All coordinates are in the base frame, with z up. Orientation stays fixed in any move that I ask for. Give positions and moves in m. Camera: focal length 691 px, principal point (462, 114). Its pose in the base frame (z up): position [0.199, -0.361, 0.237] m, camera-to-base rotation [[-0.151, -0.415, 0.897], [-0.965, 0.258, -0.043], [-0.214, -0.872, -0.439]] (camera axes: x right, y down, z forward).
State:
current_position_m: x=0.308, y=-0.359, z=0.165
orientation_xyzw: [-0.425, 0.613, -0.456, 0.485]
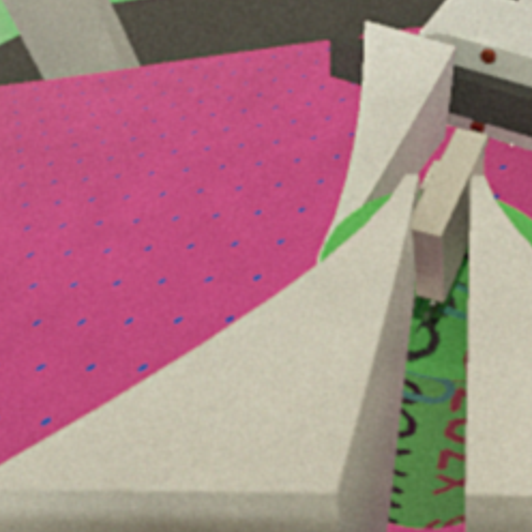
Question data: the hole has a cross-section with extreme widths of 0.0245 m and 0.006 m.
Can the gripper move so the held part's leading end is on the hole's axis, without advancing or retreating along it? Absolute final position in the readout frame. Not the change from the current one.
x=0.306, y=-0.358, z=0.165
